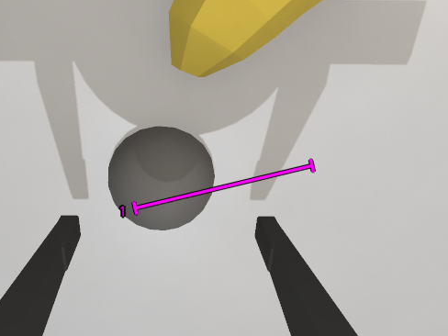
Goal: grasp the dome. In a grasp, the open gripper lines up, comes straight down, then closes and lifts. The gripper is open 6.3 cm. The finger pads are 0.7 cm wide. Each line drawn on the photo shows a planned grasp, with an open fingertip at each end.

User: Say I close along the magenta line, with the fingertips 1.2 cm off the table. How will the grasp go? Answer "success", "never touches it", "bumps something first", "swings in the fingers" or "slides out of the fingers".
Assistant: bumps something first
